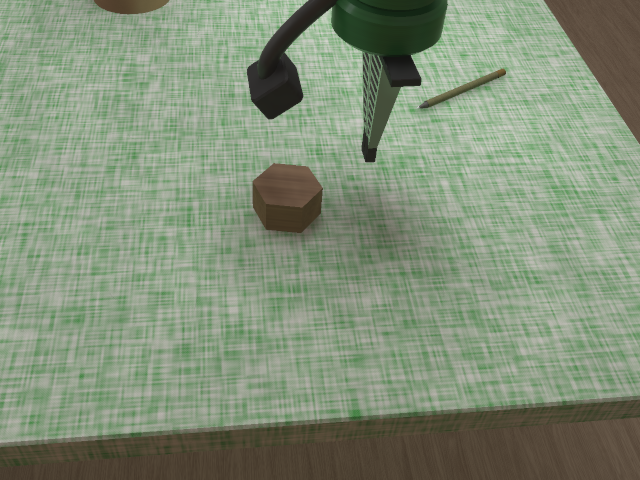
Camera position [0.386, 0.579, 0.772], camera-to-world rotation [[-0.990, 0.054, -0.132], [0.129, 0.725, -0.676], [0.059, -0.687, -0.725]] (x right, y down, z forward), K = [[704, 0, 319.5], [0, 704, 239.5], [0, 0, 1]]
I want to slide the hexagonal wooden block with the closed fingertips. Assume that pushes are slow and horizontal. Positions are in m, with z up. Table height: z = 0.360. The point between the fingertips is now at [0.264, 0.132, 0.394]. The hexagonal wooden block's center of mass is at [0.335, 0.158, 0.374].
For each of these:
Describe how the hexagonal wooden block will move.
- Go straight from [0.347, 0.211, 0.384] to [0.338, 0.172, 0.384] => It slides along with almost no turn.
